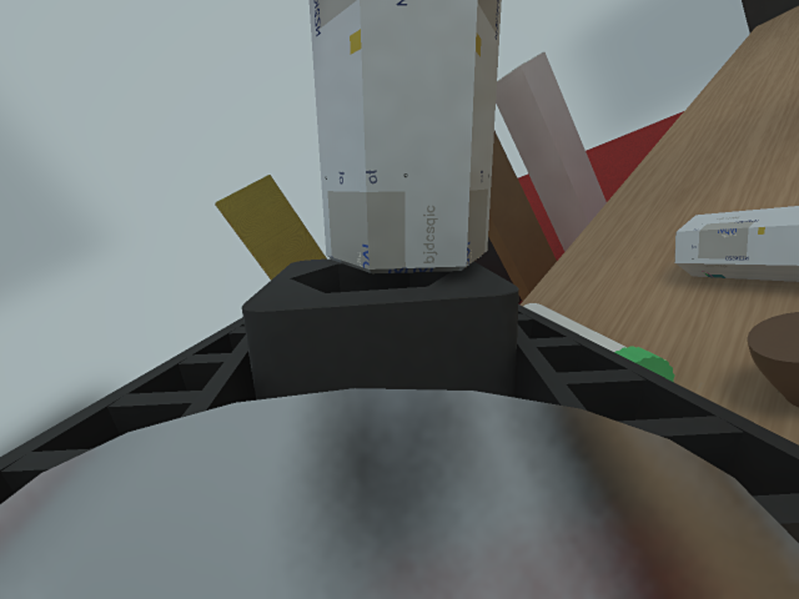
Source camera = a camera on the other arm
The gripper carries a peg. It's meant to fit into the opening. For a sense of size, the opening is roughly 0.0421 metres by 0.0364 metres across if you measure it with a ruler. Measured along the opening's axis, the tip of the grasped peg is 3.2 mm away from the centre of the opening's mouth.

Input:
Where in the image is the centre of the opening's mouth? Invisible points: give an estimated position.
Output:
(374, 273)
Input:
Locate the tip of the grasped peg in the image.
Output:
(408, 257)
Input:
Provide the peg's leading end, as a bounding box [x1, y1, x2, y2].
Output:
[336, 246, 479, 273]
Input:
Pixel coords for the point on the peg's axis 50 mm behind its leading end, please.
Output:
(407, 27)
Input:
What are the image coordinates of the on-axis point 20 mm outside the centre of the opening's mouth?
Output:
(369, 190)
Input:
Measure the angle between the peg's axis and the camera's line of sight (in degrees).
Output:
79°
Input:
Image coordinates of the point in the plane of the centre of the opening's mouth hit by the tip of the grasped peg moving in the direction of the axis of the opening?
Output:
(408, 270)
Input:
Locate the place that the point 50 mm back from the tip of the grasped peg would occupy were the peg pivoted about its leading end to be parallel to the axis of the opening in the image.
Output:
(399, 31)
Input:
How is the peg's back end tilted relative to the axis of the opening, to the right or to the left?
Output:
right
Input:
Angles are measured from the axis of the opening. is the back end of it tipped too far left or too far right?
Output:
right
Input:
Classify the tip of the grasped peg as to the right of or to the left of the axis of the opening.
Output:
right
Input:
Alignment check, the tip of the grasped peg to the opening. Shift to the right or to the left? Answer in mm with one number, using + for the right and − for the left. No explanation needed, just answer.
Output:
-9
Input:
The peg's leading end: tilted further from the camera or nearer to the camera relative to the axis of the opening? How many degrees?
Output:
further, 2°
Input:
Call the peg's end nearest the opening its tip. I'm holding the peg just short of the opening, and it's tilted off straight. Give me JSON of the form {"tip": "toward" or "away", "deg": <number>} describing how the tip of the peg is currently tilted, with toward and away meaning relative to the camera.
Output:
{"tip": "away", "deg": 2}
